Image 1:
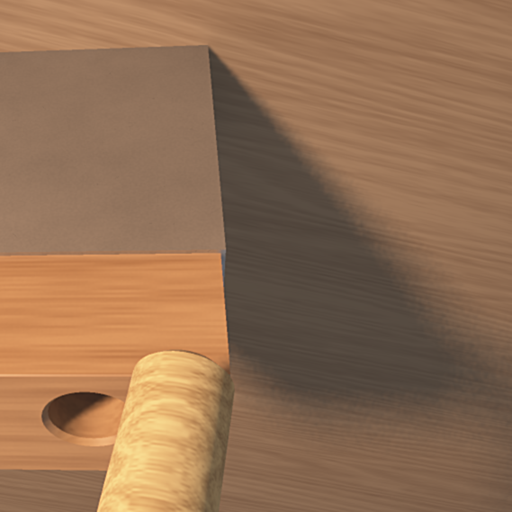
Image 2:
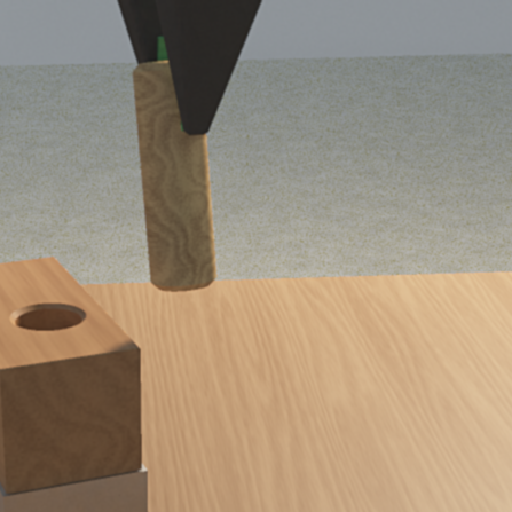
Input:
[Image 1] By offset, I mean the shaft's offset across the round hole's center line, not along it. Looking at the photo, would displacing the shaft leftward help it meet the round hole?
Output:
Yes

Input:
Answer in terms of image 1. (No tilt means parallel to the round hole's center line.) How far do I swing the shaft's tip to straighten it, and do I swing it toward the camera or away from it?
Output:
2°, away from the camera

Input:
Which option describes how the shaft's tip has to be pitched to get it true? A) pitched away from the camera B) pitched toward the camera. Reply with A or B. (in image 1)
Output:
A

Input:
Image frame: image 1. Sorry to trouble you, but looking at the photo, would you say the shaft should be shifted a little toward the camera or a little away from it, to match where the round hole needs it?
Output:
away

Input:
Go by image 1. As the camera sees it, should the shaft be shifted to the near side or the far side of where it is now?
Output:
the far side

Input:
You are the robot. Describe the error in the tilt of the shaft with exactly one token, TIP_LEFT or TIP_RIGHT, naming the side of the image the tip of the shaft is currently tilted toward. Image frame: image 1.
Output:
TIP_RIGHT

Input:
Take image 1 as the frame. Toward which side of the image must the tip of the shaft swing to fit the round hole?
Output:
Left
